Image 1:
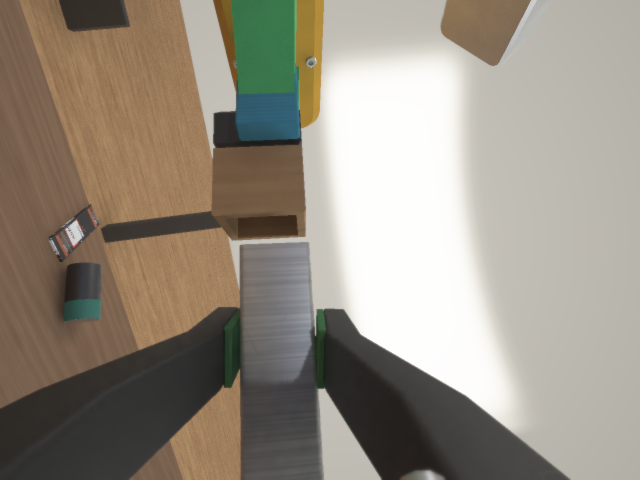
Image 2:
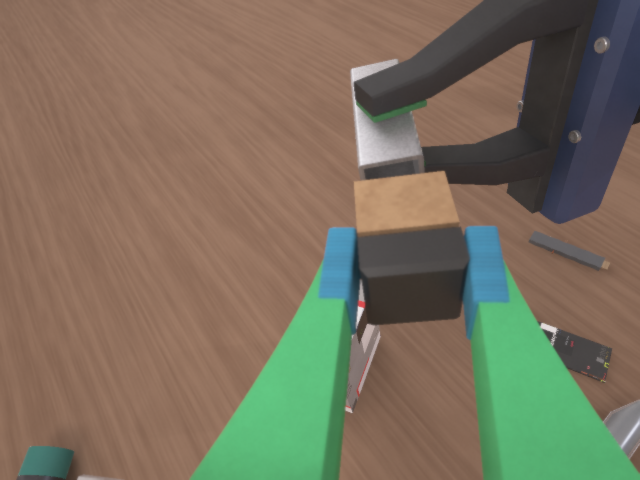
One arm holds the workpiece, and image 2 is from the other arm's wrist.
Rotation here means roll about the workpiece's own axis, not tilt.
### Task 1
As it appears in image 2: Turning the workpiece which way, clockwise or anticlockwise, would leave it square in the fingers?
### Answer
Clockwise
